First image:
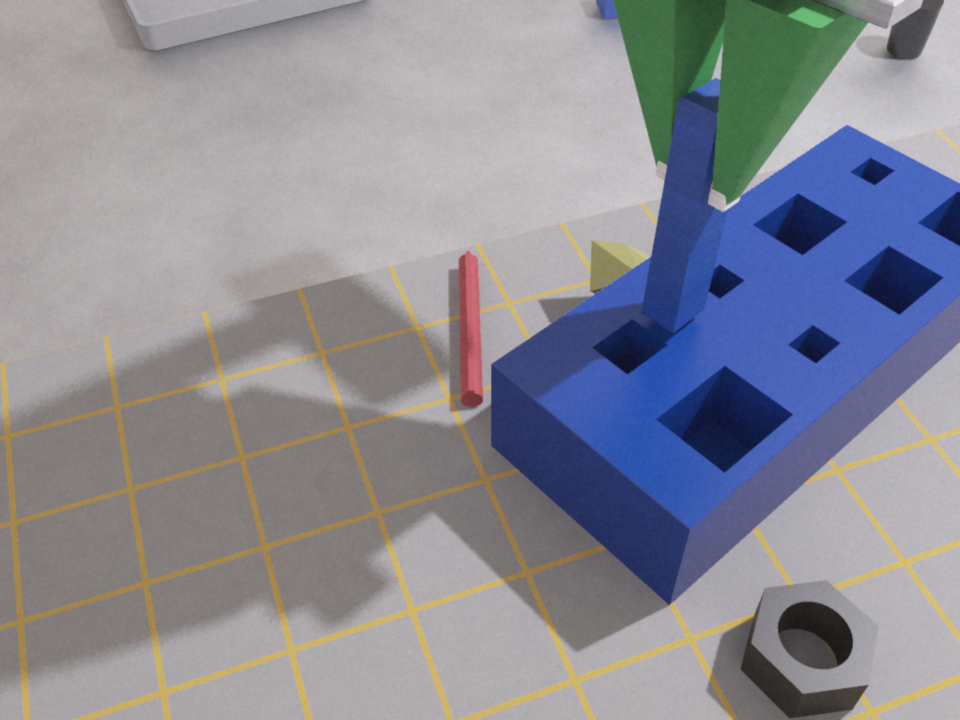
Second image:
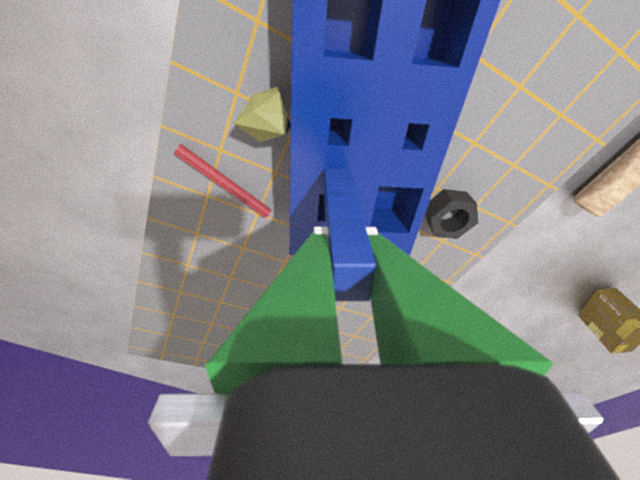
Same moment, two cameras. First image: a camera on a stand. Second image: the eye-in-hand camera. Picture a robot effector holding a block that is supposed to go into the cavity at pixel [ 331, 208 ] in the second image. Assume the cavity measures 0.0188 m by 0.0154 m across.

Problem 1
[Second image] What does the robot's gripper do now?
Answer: Tilt the block's back end 3.8° away from the camera, pivoting on its tip. Roll it 3.0° clockwise, as seen from its back end. Shift the block 5 mm left and 18 mm away from the camera. Then slide it straight in.

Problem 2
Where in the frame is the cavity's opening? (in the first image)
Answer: x=629, y=346

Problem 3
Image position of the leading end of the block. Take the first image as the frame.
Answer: x=672, y=312

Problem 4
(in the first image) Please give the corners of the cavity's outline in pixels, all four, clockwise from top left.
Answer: x=591, y=347, x=632, y=318, x=668, y=344, x=627, y=374

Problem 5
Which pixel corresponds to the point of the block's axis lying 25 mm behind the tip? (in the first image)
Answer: x=685, y=251

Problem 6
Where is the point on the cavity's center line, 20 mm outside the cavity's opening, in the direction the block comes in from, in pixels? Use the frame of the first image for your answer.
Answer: x=636, y=301

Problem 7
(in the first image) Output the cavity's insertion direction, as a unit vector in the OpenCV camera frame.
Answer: [0.01, 0.66, 0.75]

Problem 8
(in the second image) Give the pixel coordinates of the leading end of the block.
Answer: x=336, y=182

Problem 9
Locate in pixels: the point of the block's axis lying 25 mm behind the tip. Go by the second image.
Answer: x=340, y=205

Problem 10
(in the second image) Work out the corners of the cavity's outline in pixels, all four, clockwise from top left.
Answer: x=319, y=193, x=346, y=195, x=342, y=222, x=316, y=221

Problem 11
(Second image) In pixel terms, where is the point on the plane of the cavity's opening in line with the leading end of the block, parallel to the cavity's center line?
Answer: x=336, y=179

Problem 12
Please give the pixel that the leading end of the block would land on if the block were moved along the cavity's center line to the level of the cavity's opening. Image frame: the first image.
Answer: x=671, y=319

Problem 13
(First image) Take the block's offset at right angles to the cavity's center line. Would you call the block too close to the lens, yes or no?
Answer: No

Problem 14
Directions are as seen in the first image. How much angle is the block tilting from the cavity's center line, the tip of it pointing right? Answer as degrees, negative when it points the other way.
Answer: -0.6
